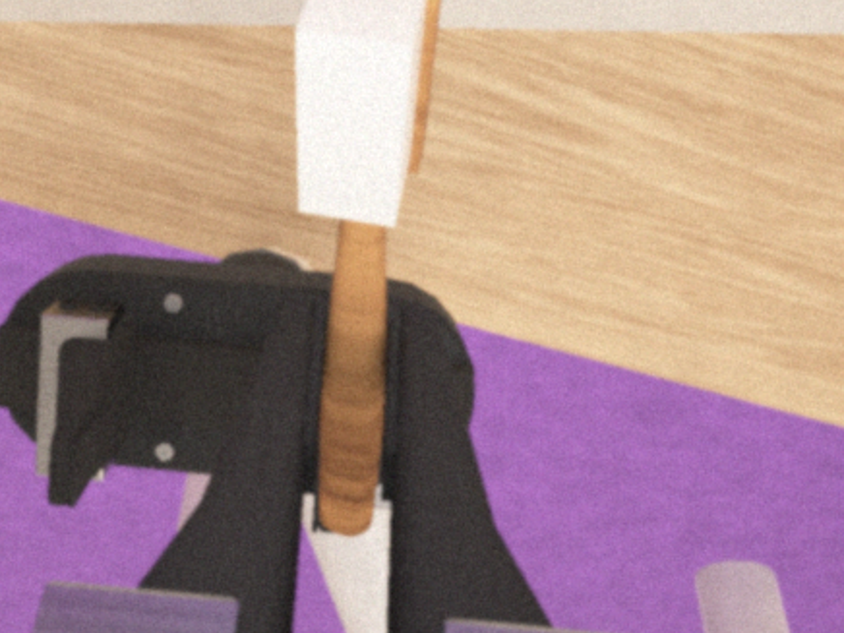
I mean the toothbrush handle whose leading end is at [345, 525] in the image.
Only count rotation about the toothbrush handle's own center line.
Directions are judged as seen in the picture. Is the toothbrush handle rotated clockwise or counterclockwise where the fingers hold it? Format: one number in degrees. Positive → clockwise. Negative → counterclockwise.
+8

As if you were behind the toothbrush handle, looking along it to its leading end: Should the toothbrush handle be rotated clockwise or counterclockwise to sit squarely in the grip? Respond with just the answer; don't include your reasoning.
Counterclockwise

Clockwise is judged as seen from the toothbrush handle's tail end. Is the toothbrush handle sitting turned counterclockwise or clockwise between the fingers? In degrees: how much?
8° clockwise

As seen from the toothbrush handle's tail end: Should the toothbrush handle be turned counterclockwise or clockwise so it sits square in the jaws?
Counterclockwise
